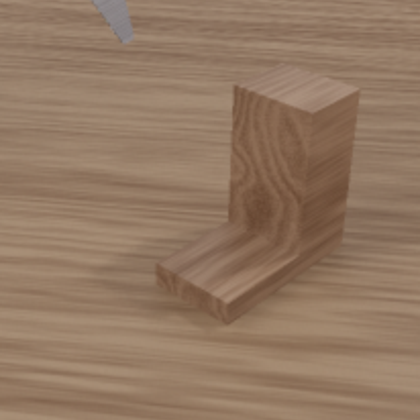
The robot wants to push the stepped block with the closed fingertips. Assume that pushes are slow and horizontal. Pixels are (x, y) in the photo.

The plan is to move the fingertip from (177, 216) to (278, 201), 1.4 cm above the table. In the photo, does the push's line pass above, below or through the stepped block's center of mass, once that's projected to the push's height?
Above it

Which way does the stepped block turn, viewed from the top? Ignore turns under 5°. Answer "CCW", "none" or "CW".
CW
